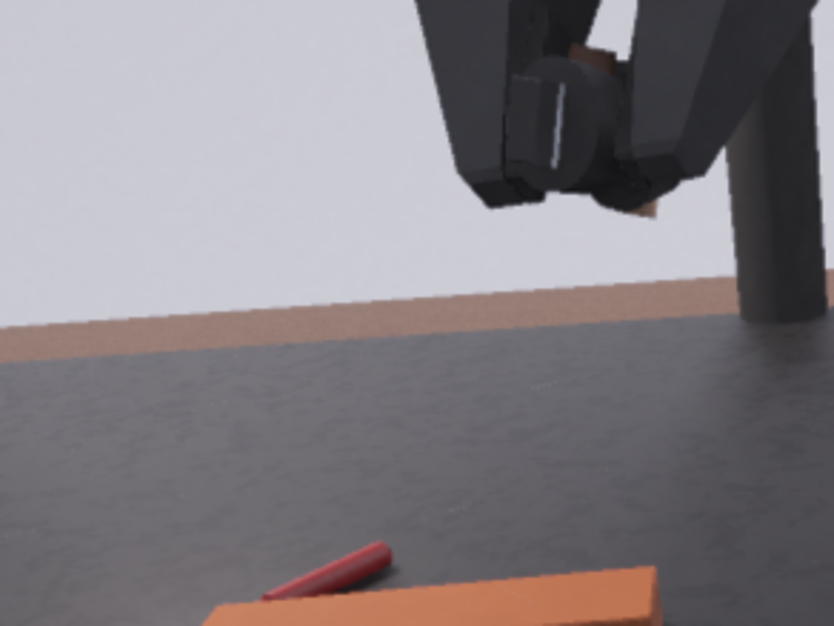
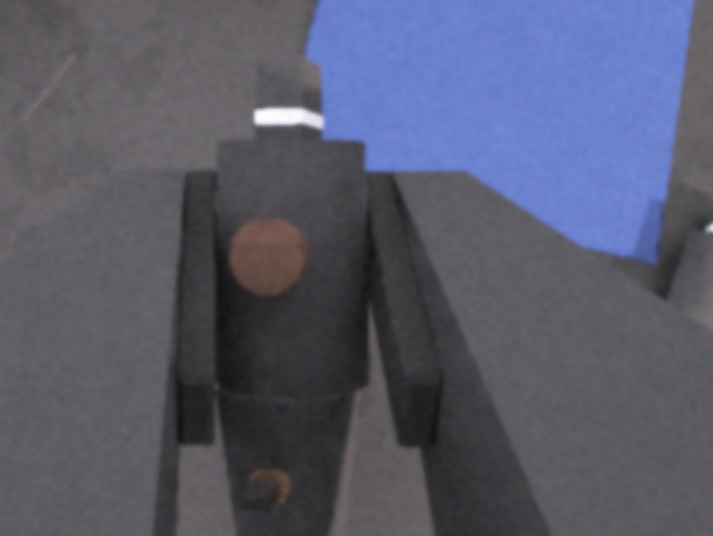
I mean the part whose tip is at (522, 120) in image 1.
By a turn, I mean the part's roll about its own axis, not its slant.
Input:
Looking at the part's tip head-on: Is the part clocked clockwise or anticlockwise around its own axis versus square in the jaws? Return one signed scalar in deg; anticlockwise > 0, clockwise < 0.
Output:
-15.4

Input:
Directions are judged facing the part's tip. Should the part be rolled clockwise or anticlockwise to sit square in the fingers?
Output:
Anticlockwise

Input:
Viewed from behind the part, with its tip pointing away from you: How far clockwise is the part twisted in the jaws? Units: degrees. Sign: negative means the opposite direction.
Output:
-15.4
